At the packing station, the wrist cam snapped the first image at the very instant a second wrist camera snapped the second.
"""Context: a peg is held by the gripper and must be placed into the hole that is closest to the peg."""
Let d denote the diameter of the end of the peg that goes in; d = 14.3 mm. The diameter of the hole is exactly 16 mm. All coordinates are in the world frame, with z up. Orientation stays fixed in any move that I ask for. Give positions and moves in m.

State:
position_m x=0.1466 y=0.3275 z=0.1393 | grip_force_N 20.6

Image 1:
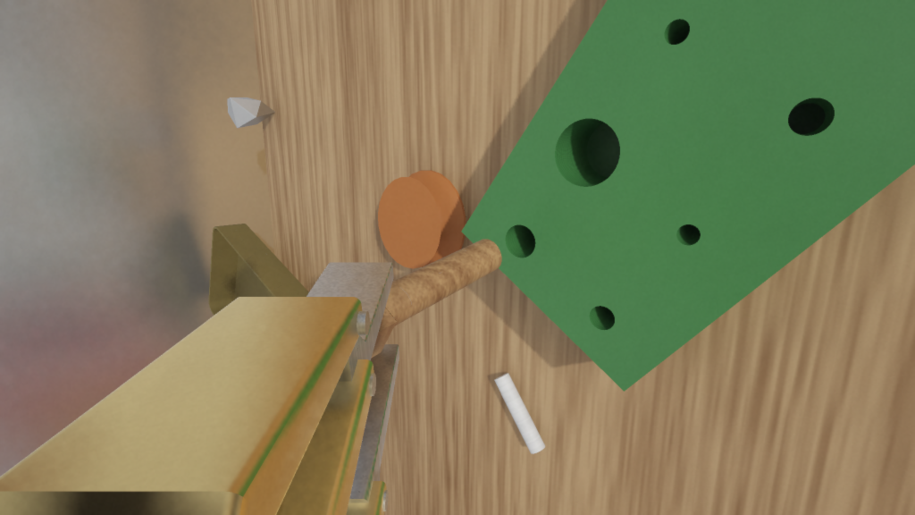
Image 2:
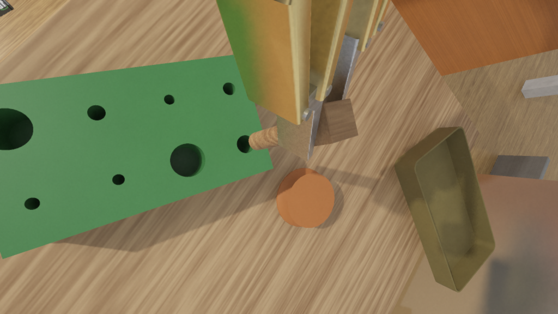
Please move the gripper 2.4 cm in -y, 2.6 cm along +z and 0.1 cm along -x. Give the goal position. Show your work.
Now at x=0.1466 y=0.3275 z=0.1393
Move by x=-0.0010 y=-0.0240 z=0.0260
x: 0.1466 - 0.0010 = 0.1456
y: 0.3275 - 0.0240 = 0.3035
z: 0.1393 + 0.0260 = 0.1653
=> x=0.1456 y=0.3035 z=0.1653
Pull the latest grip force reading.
20.6 N
